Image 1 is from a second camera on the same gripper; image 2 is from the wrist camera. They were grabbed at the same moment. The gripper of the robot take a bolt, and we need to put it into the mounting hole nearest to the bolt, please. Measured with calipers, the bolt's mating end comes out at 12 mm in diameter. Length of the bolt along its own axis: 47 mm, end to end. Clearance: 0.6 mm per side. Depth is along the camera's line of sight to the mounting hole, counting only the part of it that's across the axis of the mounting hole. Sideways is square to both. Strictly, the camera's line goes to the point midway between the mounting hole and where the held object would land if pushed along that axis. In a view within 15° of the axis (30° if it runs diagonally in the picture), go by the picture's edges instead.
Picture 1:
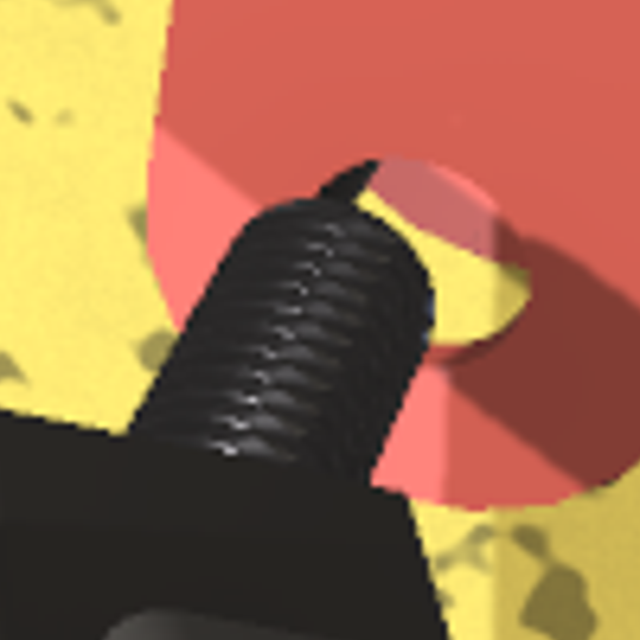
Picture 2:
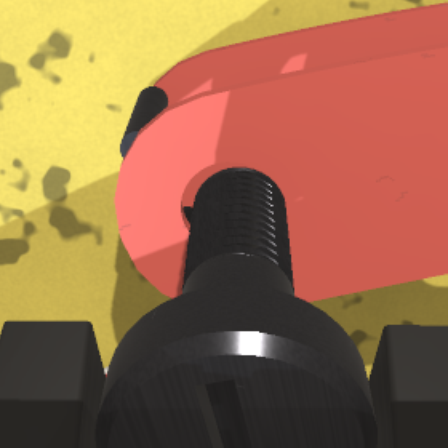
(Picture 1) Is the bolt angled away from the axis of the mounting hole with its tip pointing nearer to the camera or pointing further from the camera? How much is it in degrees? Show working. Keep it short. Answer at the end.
If it were straight, the bolt would be seen about 35° from end-on
It's seen about 36° from end-on
Its rear end leans 36 - 35 = 1° further from the camera, so its tip points nearer to the camera
So: 1° nearer
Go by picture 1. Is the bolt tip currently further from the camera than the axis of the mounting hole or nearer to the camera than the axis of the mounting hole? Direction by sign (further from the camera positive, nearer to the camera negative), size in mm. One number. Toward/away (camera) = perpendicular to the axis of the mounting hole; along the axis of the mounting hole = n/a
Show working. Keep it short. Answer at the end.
Picture 1: tip at (331, 289), mounting hole at (411, 264)
Picture 2: tip at (239, 208), mounting hole at (229, 207)
Let g be the gap along the axis, d the offset away from picture 1's camera, and s the offset to the right in picture 1
s ≈ -3.1 mm
In picture 1 it looks 3.3 mm out along the axis: 0.56 g + 0.83 d + 0.01 s = 3.3
In picture 2 it looks 1.2 mm across the axis (right is positive): -1.0 d - 0.04 s = 1.2
Solving: g = 7.5 mm, d = -1.1 mm
So: -1.1
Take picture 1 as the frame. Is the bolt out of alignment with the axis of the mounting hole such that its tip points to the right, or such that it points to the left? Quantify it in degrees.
2° left
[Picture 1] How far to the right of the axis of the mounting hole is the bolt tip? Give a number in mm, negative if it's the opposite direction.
-3.1
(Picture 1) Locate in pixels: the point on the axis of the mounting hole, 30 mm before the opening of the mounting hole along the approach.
(236, 583)
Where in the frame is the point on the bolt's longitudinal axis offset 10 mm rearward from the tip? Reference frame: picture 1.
(278, 396)
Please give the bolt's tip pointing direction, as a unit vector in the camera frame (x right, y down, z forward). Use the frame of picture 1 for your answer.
[0.32, -0.39, 0.86]
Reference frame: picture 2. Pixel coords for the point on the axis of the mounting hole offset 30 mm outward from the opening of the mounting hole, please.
(230, 318)
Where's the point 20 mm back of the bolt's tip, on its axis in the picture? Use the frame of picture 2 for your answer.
(238, 288)
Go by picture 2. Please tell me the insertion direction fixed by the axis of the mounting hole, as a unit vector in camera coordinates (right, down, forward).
[-0.01, -0.58, 0.81]
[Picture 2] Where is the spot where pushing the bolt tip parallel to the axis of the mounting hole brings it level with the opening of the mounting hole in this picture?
(238, 186)
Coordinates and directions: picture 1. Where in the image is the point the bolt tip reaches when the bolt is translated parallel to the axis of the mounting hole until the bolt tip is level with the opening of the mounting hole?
(371, 221)
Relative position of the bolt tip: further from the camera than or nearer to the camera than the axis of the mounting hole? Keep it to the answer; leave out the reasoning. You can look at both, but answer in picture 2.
nearer
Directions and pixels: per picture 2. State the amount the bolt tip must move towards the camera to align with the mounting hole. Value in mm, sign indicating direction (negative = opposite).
-3.0
